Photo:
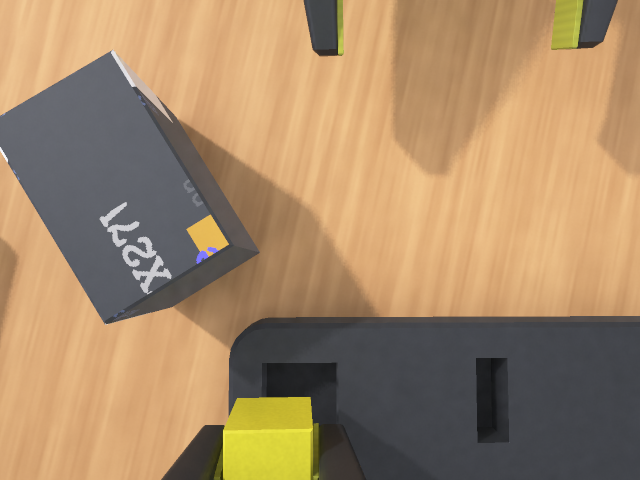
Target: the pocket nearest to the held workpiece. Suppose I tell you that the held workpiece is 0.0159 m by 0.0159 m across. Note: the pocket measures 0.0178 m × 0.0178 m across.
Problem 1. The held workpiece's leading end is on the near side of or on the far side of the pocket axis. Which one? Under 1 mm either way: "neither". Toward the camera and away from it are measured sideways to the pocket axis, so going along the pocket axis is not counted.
Far side

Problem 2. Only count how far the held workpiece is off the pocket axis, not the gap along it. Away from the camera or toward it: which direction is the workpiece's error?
Away from the camera.

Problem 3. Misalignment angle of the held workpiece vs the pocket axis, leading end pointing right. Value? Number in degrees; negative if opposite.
-2

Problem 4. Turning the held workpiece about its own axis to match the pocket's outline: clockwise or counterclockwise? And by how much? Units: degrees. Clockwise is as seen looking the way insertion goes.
0°

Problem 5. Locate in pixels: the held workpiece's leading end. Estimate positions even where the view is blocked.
(273,433)

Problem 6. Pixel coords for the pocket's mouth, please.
(300,401)

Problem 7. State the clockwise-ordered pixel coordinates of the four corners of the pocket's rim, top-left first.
(261,363), (338,362), (338,440), (261,441)

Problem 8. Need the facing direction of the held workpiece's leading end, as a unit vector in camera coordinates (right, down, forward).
[-0.06, 0.03, 1.00]

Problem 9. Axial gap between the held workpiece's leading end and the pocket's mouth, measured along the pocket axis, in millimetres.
Can't tell exactly from nearly end-on: probably 0 to 10 mm. A side view would settle it.

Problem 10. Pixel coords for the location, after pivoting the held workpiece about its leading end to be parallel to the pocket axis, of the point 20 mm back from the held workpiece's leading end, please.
(264,470)

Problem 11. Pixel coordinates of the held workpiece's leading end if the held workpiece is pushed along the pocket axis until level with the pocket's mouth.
(276,423)

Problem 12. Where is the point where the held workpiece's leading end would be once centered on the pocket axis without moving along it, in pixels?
(298,410)
